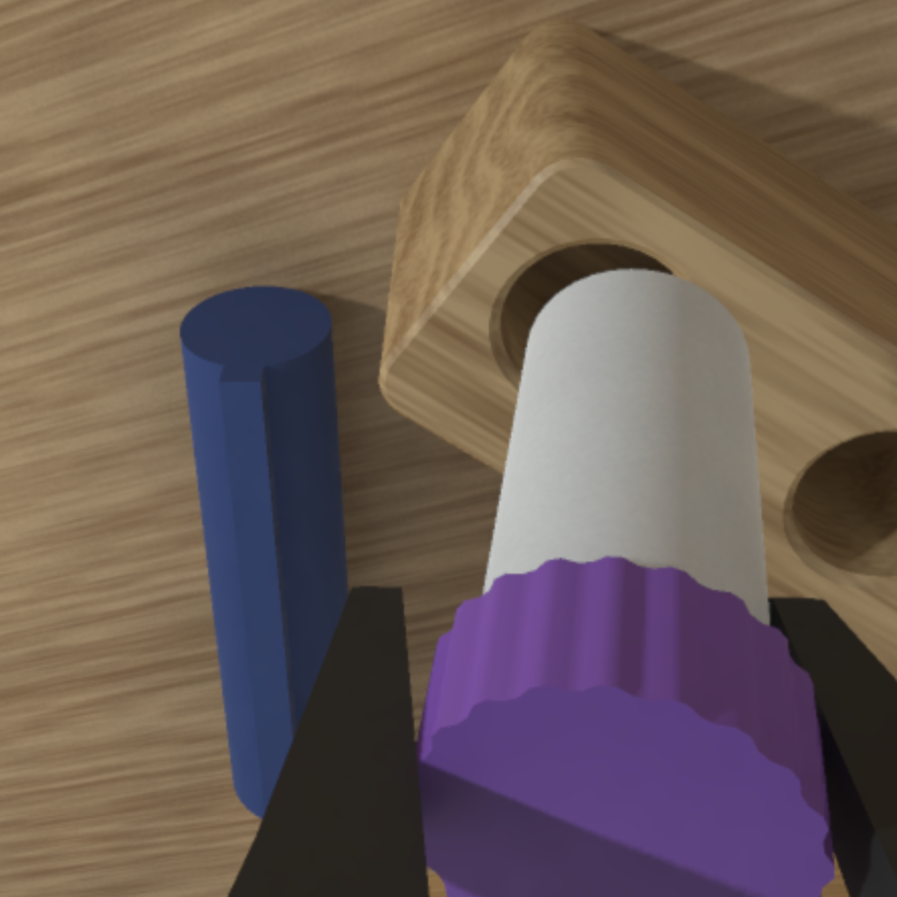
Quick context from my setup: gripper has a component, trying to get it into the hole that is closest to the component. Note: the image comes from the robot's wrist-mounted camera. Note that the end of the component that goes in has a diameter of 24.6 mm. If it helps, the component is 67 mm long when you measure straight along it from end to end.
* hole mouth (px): [596, 331]
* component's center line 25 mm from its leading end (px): [629, 493]
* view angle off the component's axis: 32 degrees
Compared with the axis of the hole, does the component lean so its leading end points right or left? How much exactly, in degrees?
6 degrees right
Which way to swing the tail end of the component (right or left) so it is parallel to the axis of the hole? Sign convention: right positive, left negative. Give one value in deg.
6
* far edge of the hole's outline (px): [608, 409]
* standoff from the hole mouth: 29 mm
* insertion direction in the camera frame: [0.16, -0.45, 0.88]
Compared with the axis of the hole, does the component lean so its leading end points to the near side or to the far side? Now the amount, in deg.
2 degrees to the far side
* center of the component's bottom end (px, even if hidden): [636, 358]
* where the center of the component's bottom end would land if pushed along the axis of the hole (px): [616, 239]
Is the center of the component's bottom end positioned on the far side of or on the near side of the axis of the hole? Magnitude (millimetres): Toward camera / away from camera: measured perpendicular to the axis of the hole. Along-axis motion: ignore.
14 mm to the near side
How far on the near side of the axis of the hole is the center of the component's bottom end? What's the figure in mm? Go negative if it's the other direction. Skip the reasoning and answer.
14
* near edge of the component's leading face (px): [624, 274]
